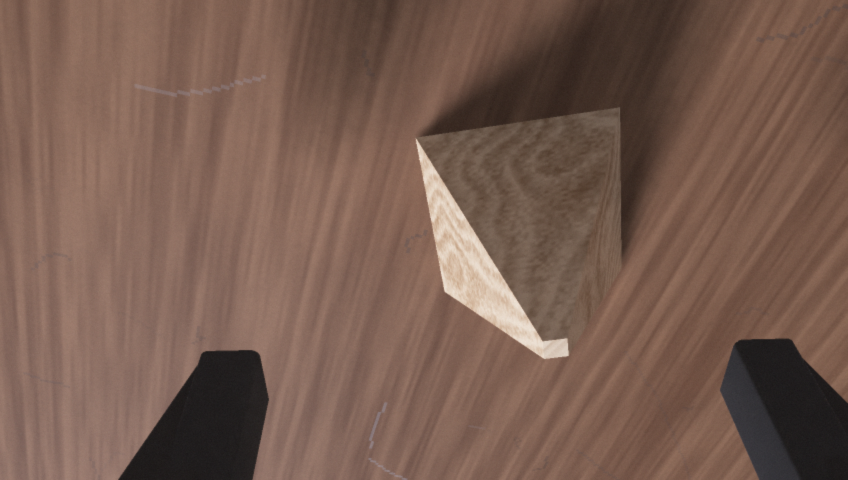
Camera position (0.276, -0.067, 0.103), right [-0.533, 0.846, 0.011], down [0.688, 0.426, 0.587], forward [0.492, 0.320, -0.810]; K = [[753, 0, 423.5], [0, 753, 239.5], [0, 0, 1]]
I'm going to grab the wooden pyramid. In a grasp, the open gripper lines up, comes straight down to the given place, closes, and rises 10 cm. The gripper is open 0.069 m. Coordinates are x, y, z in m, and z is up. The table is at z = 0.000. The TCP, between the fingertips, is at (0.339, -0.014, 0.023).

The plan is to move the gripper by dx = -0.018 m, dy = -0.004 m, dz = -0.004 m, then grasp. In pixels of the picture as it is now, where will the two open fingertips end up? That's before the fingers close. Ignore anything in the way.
(301, 268) and (790, 257)

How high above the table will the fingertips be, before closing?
0.019 m

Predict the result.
It's held firmly, and lifts cleanly.
